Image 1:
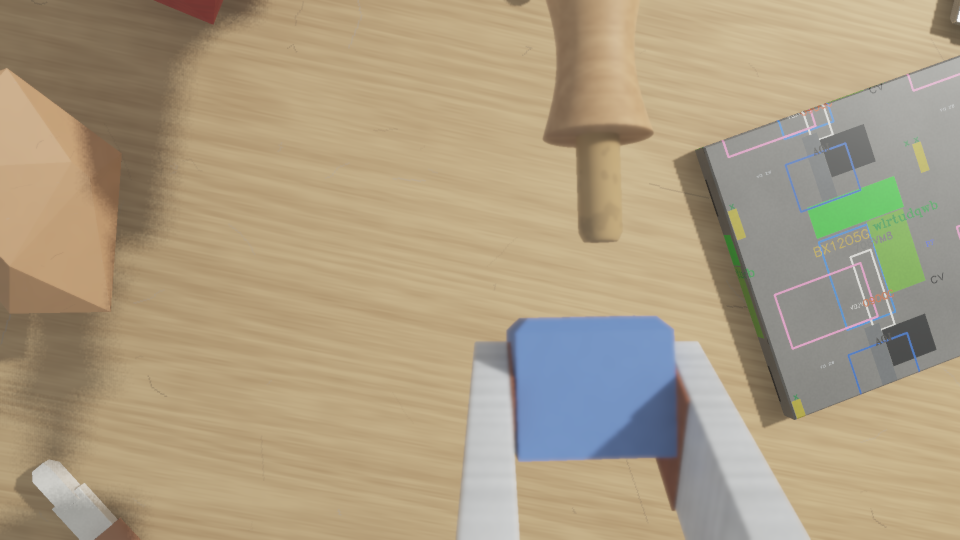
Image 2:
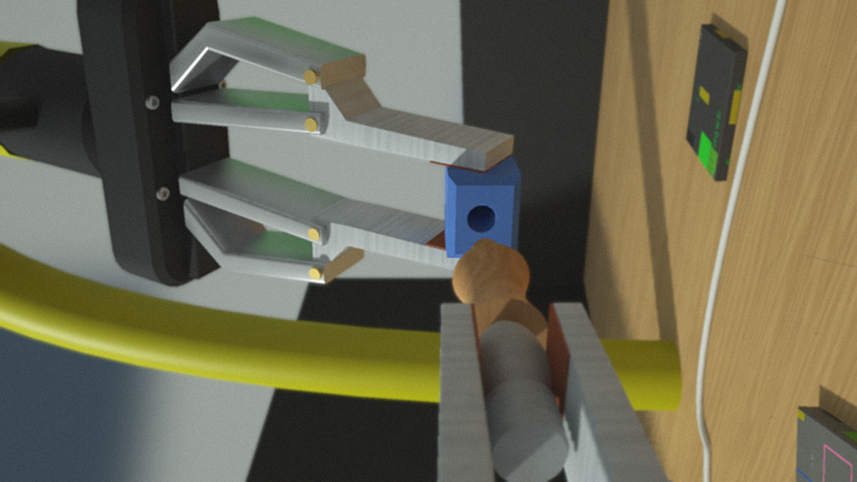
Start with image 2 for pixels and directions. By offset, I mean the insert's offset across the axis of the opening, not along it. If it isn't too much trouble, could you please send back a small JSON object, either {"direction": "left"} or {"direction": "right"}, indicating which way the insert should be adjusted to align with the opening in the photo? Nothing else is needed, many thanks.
{"direction": "right"}

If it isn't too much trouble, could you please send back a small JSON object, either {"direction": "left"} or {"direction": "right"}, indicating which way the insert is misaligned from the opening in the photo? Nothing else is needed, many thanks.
{"direction": "left"}

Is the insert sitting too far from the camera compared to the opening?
Yes
